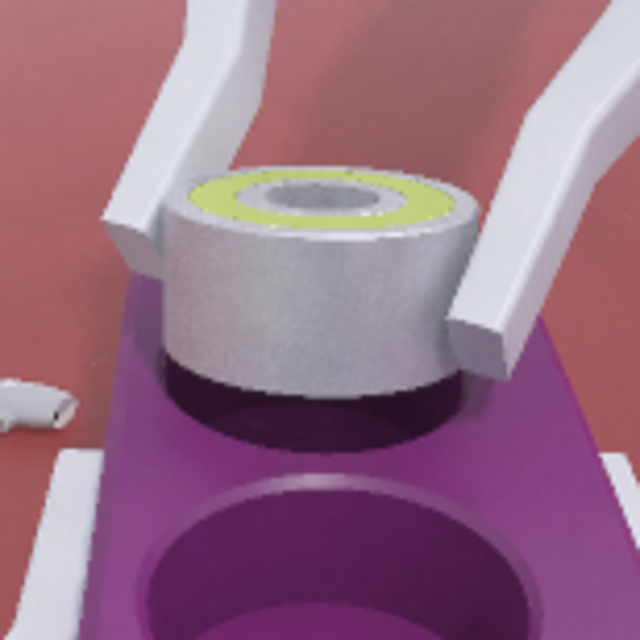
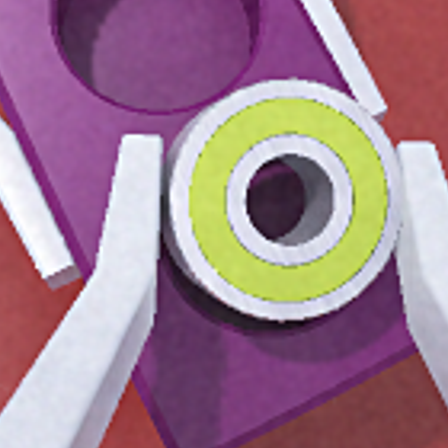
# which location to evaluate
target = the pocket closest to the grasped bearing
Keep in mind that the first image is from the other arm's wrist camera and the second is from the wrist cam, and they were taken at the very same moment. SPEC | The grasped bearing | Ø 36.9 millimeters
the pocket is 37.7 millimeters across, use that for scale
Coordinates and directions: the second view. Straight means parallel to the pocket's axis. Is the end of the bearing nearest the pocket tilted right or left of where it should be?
left
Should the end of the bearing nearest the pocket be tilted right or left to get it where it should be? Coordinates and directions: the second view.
right
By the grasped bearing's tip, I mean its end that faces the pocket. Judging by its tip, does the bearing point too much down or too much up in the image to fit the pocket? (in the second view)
up
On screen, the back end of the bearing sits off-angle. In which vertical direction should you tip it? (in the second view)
Up
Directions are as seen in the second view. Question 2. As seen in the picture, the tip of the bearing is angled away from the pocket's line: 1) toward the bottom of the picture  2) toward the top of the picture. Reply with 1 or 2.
2
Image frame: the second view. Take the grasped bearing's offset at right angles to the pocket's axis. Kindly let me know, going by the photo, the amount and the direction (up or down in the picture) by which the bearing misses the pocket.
Up, 3.4 mm
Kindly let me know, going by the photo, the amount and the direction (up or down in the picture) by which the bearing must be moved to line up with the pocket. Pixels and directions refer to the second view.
Down, 3.4 mm
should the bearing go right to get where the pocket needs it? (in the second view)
yes
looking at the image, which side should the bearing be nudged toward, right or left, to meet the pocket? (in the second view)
right
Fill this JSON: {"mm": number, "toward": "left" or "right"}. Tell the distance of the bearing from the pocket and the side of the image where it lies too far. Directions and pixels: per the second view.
{"mm": 1.3, "toward": "left"}
